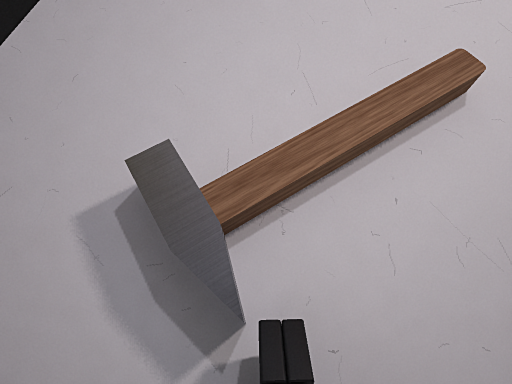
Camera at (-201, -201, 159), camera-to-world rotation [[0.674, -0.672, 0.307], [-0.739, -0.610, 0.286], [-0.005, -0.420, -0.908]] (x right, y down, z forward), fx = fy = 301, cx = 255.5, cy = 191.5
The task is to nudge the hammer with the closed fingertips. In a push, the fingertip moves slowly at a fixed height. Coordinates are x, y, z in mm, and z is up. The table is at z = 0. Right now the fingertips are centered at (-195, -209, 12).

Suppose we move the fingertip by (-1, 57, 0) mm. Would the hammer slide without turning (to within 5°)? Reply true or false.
false
